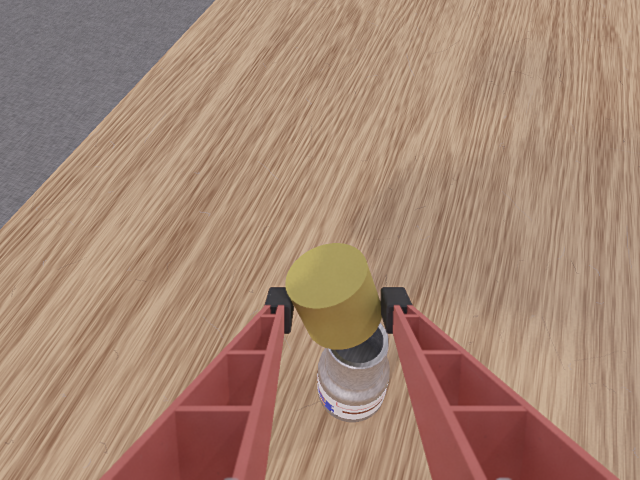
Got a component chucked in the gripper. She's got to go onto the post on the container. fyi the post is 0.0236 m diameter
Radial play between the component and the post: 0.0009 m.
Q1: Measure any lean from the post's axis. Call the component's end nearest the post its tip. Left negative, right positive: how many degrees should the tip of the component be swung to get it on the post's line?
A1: -18°
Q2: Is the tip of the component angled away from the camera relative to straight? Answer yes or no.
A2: no
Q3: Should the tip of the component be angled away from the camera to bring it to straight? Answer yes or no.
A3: yes
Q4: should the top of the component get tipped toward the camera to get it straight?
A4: yes
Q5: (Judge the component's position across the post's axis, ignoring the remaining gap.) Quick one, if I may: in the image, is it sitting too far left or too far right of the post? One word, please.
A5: left
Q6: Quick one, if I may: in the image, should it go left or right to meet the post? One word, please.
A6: right
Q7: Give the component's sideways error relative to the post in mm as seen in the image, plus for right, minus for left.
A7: -6 mm
